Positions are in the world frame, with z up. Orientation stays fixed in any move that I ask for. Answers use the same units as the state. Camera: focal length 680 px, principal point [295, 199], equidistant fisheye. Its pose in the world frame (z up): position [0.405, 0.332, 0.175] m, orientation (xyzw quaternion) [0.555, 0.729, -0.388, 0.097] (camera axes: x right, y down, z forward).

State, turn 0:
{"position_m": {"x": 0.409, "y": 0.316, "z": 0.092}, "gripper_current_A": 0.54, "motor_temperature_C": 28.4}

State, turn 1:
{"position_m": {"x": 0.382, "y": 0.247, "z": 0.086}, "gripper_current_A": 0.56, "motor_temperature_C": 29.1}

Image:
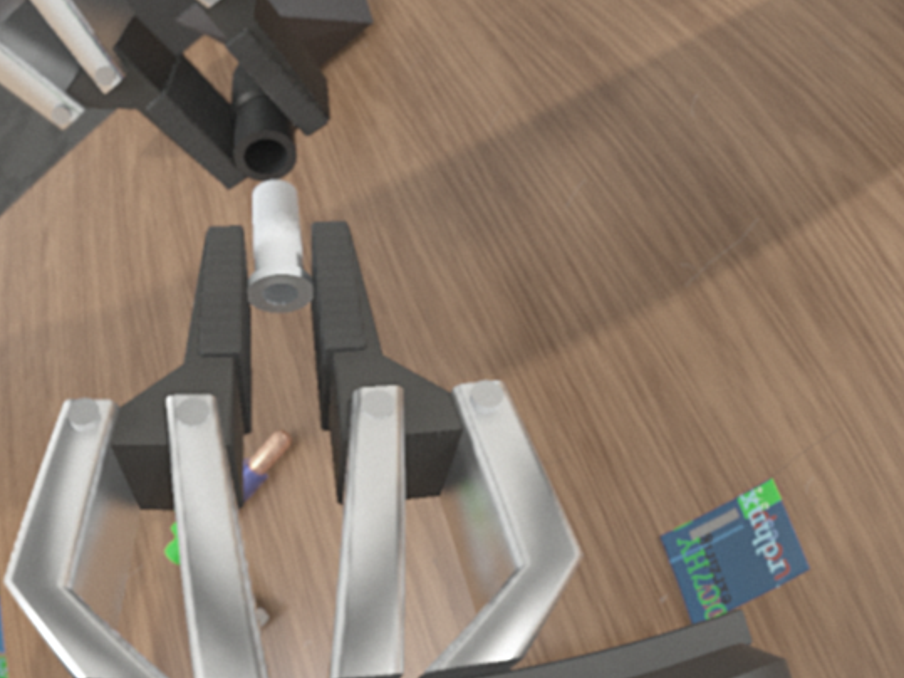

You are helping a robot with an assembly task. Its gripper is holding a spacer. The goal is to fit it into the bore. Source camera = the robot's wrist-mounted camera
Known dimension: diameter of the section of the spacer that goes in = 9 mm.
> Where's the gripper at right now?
{"x": 0.382, "y": 0.247, "z": 0.086}
